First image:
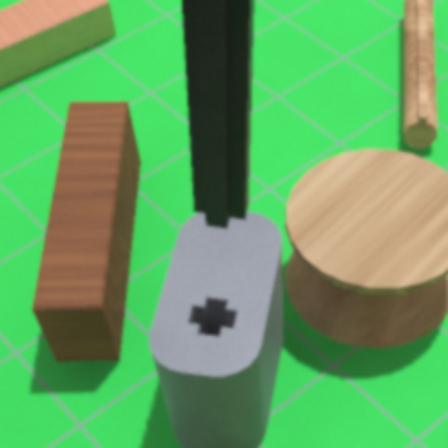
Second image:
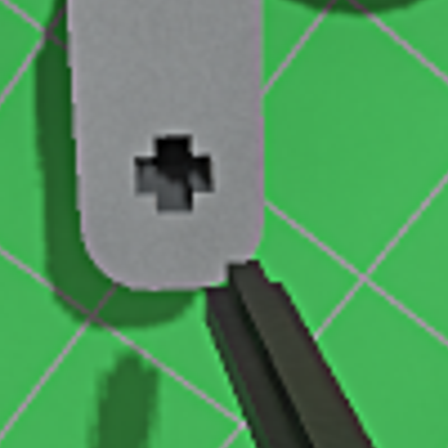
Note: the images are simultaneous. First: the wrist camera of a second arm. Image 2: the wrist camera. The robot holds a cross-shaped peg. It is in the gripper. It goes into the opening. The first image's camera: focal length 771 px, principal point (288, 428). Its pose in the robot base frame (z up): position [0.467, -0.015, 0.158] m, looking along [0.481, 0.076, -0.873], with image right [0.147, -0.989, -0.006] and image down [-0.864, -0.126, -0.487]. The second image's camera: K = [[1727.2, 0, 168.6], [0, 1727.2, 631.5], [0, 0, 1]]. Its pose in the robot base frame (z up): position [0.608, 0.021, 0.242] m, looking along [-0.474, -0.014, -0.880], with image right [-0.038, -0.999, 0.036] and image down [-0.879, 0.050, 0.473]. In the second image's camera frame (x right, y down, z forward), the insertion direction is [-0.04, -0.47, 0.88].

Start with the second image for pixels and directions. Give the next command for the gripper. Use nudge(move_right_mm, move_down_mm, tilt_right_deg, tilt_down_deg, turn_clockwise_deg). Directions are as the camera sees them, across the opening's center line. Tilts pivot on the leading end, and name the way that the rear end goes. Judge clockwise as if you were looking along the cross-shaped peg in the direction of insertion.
nudge(-5.7, -4.5, -4, 0, 0)

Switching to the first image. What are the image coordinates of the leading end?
(221, 208)

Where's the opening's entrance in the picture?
(212, 316)

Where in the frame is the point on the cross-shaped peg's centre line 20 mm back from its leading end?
(219, 99)

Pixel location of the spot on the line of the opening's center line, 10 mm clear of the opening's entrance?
(207, 283)

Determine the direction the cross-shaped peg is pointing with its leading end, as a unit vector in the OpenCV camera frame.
[-0.07, 0.47, 0.88]

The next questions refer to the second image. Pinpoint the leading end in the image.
(242, 300)

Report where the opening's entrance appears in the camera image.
(174, 175)

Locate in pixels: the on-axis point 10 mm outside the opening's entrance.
(177, 196)

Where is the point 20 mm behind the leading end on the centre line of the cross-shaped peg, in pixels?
(273, 365)

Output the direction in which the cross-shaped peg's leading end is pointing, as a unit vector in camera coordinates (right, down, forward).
[-0.11, -0.47, 0.88]

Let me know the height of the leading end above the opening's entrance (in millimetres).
34.8

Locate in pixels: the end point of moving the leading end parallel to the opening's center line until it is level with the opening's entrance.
(221, 212)

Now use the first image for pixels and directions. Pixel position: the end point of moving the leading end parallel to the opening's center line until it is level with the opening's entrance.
(235, 338)
